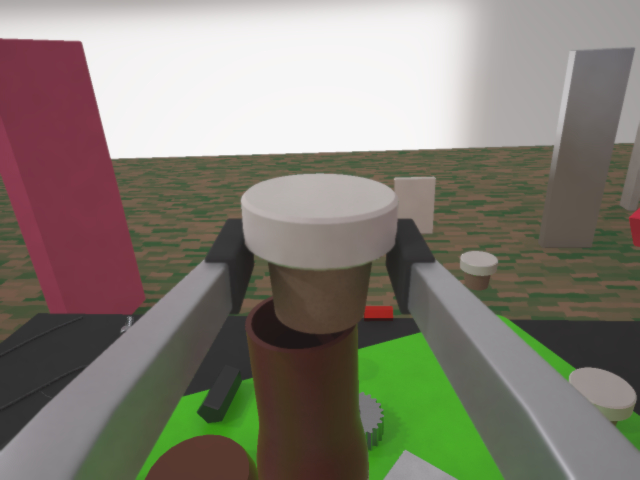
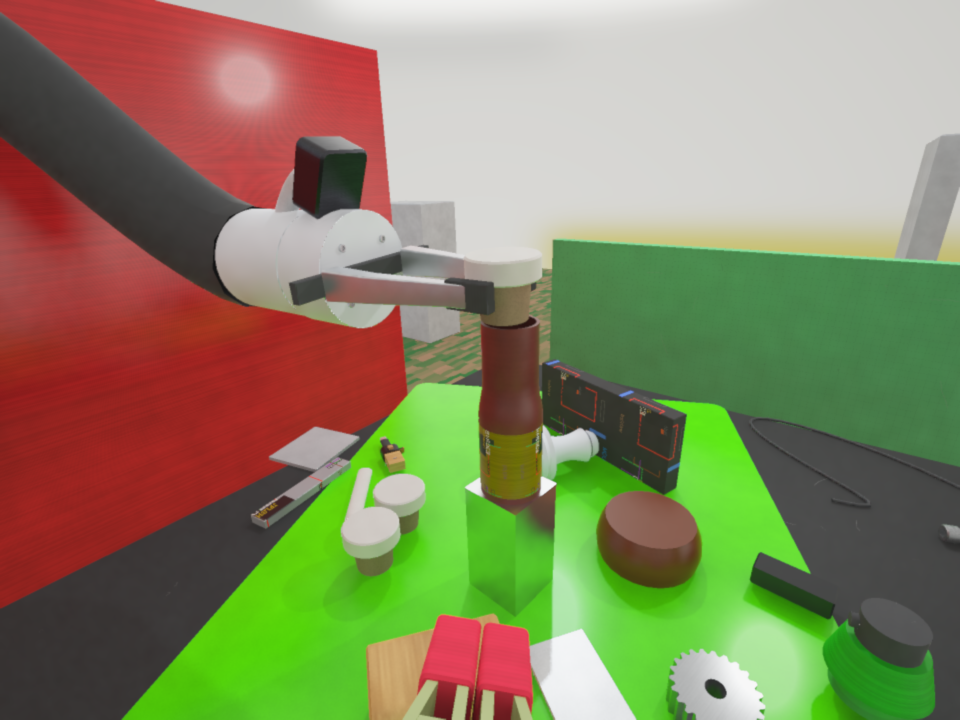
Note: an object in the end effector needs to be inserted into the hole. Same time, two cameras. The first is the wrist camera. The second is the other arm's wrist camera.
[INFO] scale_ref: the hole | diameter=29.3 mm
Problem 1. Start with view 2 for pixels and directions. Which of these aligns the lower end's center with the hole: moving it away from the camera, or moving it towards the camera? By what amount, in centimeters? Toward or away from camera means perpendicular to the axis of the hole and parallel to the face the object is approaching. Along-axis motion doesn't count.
Away, 0.47 cm
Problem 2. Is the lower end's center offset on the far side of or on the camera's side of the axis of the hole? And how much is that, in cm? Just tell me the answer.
Camera's side, 0.47 cm
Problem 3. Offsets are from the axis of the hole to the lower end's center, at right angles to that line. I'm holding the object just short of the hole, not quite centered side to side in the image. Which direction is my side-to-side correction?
Rightward.
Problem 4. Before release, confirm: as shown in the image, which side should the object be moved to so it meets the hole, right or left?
Right
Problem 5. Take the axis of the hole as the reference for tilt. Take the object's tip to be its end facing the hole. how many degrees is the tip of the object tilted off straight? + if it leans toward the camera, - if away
-3°
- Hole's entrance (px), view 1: (301, 317)
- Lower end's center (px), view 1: (319, 307)
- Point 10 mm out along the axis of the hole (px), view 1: (299, 287)
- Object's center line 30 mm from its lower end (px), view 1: (319, 208)
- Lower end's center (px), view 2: (504, 317)
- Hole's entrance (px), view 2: (510, 321)
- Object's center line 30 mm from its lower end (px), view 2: (502, 262)
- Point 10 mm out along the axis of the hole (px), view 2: (509, 303)
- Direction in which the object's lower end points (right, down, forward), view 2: [0.05, 0.92, 0.40]
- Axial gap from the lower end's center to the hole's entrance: 0.33 cm
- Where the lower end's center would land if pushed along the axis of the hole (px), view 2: (504, 323)
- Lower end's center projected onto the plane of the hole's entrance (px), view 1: (320, 317)
